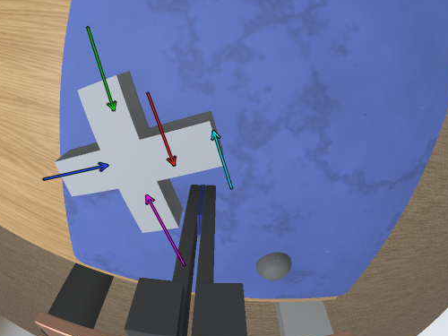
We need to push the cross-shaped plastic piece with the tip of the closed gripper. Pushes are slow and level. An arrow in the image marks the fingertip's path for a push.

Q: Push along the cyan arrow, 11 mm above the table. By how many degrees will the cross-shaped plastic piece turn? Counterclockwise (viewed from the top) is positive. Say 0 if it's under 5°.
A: 21
